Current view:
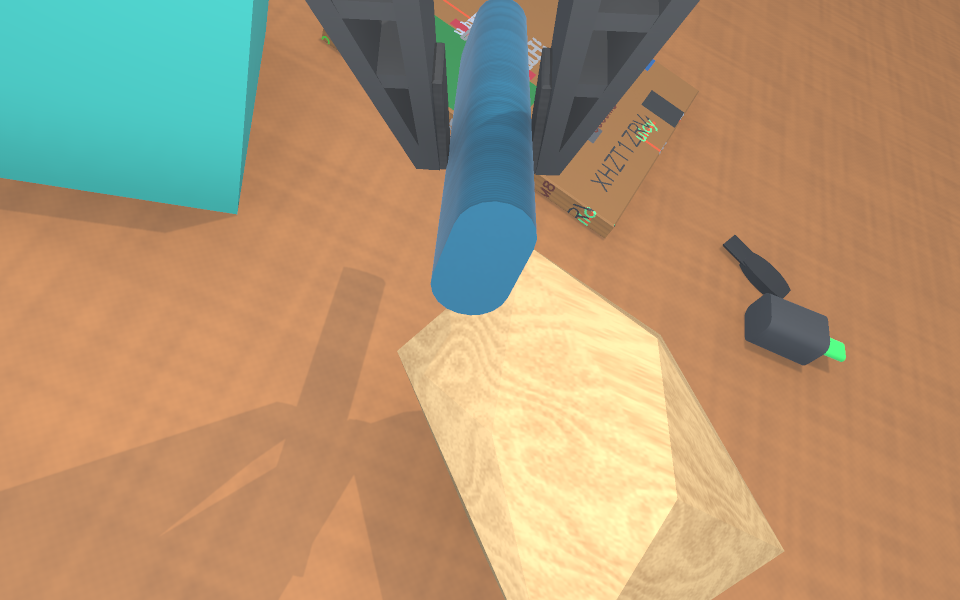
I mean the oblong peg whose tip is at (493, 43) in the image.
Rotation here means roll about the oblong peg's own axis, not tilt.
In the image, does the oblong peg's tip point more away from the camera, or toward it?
away
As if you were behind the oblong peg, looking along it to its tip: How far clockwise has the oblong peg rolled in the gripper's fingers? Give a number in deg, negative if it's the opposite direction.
19
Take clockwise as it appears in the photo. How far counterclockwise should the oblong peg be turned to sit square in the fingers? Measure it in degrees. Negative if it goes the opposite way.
19
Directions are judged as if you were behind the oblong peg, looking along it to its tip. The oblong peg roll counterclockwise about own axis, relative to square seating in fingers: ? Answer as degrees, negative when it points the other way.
-19
